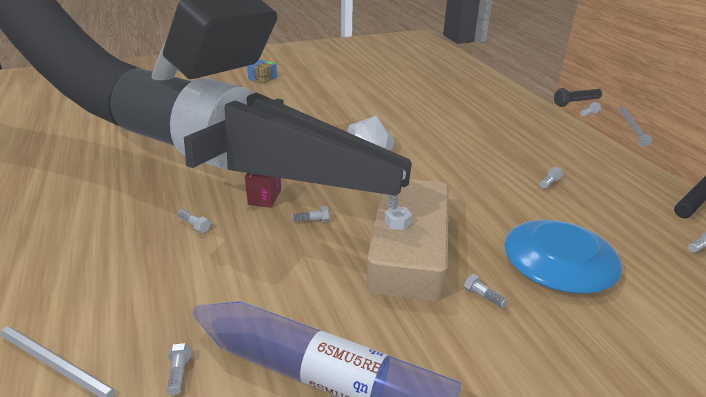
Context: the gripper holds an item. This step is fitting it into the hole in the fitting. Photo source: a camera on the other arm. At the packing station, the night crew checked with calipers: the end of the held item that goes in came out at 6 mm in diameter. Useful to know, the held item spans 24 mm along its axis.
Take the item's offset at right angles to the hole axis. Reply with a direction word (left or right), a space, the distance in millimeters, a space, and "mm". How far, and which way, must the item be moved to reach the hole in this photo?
right 3.9 mm
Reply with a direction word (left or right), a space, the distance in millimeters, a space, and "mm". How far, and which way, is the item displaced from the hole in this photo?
left 3.9 mm
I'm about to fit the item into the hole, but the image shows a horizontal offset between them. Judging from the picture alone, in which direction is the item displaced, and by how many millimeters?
Left, 3.9 mm.
